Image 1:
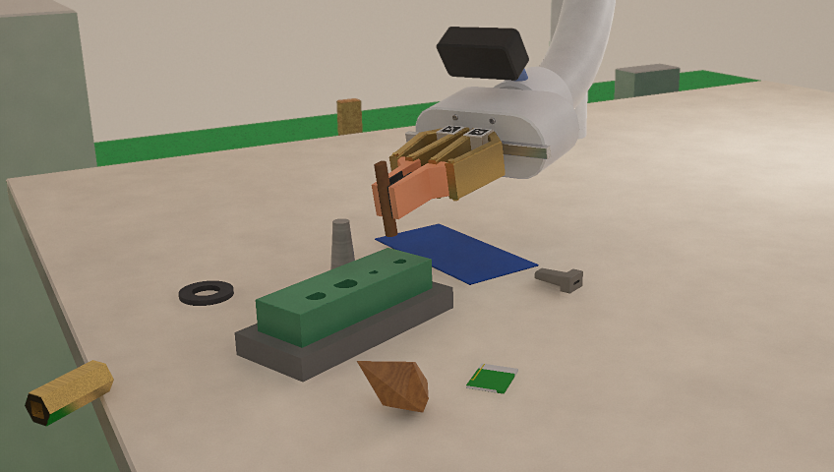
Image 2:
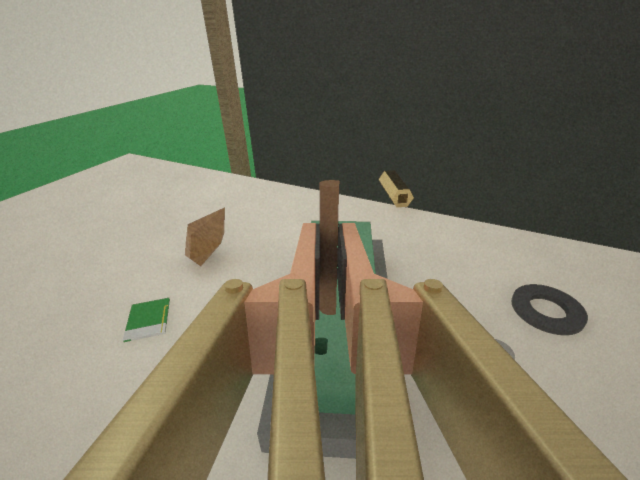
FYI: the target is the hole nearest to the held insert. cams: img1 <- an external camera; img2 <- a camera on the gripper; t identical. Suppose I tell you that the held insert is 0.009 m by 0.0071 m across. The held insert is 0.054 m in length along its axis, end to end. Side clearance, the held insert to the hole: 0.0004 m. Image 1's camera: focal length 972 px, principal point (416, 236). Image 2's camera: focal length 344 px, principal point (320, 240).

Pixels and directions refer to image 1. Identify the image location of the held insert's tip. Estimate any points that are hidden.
(391, 234)
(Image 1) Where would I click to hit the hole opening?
(399, 261)
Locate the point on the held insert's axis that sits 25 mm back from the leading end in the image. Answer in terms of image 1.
(386, 202)
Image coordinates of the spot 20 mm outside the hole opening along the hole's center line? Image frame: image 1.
(398, 234)
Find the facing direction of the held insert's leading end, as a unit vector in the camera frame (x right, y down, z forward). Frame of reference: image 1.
[0.13, 0.90, 0.41]
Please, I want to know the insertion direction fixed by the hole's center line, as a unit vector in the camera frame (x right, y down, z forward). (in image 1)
[0.02, 0.95, 0.32]
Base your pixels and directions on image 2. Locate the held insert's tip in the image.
(330, 308)
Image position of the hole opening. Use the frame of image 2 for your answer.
(320, 345)
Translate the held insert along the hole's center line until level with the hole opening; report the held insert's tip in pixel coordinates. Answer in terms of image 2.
(330, 340)
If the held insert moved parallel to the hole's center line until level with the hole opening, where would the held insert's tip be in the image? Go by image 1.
(392, 261)
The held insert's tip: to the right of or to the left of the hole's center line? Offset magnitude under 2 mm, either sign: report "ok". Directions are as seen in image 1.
left
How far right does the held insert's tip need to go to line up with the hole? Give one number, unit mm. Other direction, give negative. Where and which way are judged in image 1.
+5.1
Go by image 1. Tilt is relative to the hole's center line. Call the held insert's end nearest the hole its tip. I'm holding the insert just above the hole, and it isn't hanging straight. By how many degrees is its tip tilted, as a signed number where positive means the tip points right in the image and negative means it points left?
6.6°
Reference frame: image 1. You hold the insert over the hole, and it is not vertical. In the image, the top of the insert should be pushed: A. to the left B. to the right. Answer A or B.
B
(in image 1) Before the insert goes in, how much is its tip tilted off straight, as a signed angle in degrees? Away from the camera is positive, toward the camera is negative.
+6.1°
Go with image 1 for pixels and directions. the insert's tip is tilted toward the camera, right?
no
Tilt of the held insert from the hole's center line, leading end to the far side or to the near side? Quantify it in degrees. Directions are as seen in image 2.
8.9 degrees to the near side
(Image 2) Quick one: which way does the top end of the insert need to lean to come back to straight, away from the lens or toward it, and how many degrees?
Toward the lens, 8.9°
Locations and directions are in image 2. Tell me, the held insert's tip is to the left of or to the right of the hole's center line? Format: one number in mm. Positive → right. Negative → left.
+4.4
